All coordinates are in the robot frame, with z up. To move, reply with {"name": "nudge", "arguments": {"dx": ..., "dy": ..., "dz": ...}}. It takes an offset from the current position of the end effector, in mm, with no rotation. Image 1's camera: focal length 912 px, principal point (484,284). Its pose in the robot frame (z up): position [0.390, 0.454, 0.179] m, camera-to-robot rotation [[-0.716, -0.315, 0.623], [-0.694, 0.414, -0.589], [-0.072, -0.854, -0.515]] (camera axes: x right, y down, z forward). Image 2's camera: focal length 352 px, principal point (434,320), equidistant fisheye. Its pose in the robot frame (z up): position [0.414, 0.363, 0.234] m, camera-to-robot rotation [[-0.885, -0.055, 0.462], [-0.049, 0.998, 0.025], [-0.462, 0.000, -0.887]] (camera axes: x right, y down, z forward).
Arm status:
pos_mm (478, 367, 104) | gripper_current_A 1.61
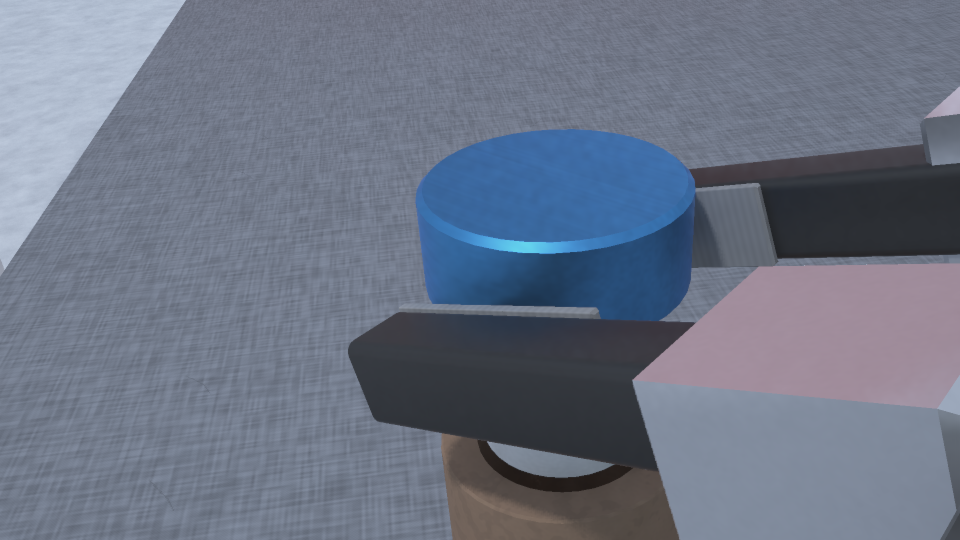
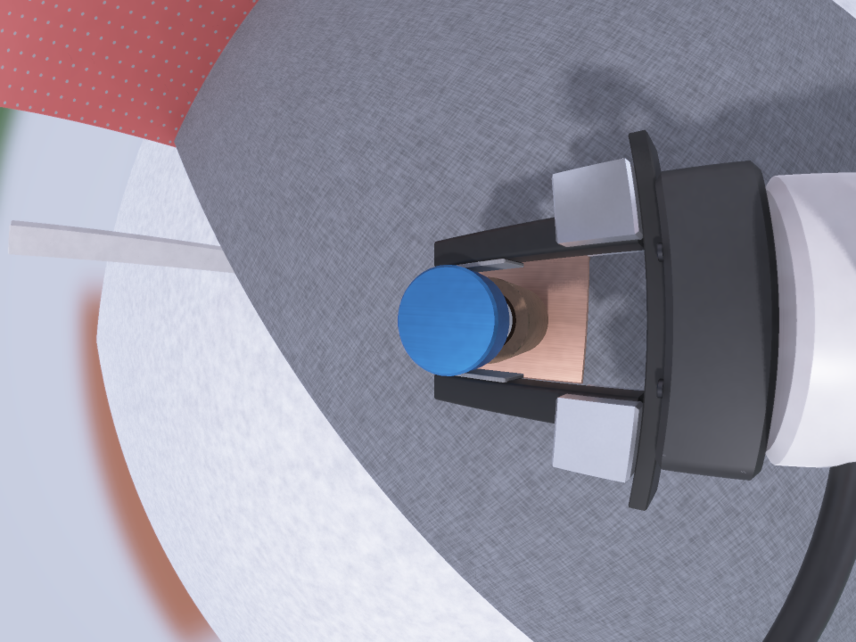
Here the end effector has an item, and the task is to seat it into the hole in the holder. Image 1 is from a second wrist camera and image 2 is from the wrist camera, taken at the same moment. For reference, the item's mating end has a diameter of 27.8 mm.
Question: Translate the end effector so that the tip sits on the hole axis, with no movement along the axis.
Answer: {"name": "nudge", "arguments": {"dx": 0, "dy": 0, "dz": 0}}
